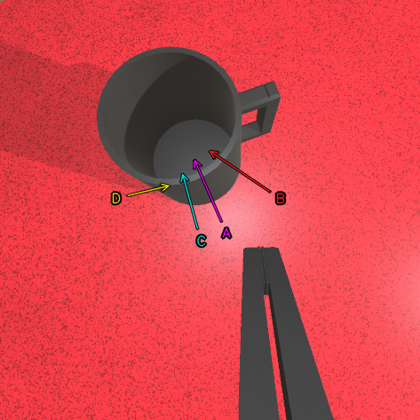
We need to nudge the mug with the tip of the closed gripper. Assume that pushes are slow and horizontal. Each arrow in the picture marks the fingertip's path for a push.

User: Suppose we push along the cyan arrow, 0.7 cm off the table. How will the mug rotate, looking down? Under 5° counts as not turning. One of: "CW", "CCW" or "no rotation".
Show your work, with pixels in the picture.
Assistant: The push goes from (197, 228) to (182, 174).
In the picture, it goes mostly up.
The center of mass is at (194, 143). Projected to the push's height, it's at (200, 156).
The push's line passes left of the center of mass.
Pushing up, left of the center of mass, turns it clockwise.
Answer: CW
